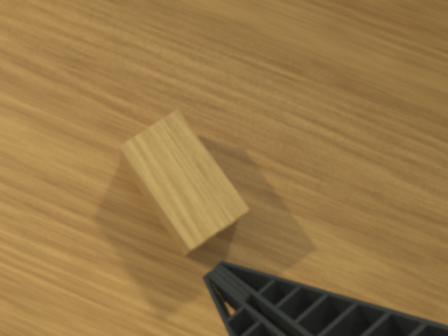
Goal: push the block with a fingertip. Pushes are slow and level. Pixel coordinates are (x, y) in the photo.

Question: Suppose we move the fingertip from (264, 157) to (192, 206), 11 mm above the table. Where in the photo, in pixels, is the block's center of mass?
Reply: (181, 184)

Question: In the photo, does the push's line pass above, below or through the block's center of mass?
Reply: Below it

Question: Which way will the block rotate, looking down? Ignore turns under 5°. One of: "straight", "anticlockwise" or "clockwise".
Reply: clockwise
